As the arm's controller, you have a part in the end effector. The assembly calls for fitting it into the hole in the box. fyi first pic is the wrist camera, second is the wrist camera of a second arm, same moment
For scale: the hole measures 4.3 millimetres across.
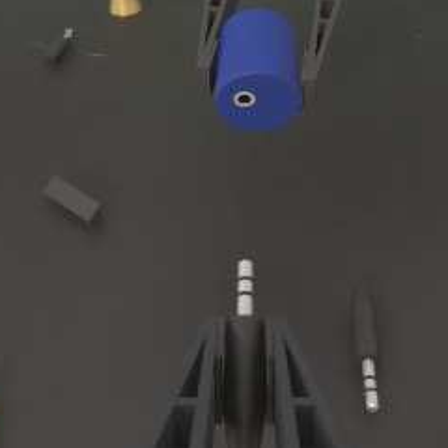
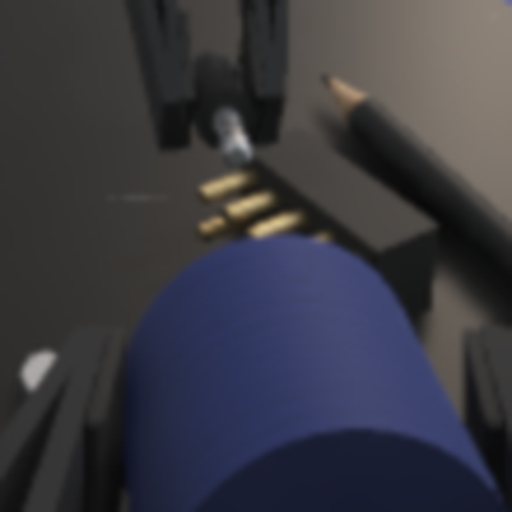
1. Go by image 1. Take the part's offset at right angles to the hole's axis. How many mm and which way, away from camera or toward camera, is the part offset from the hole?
0.9 mm away from the camera.

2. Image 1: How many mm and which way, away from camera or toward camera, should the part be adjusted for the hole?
0.9 mm toward the camera.

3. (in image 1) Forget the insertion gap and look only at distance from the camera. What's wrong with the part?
Too far from the camera.
